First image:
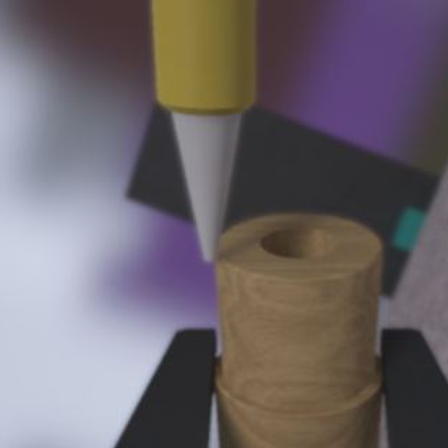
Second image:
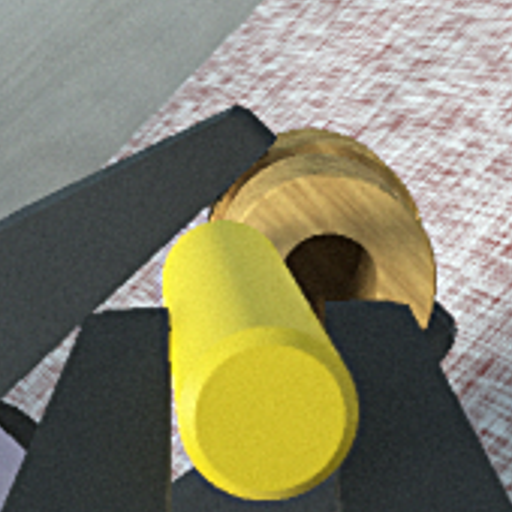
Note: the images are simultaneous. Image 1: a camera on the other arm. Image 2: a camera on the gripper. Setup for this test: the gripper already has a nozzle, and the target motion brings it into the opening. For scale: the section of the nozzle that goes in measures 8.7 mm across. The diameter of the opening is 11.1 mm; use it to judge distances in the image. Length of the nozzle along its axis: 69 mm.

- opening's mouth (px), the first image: (298, 242)
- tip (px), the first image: (210, 259)
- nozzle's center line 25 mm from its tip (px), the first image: (205, 63)
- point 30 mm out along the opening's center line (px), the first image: (298, 14)
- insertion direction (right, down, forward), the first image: [0.00, 0.86, 0.51]
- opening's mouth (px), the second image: (328, 283)
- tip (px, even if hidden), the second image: (211, 246)
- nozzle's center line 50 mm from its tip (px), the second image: (246, 350)
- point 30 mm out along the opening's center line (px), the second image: (352, 345)
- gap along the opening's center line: 0 mm
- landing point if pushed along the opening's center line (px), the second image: (211, 246)
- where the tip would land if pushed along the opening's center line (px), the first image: (210, 260)
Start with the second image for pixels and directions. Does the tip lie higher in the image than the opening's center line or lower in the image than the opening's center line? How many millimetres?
higher, 4 mm
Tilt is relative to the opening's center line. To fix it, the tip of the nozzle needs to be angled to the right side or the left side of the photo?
It needs to be angled to the right side.
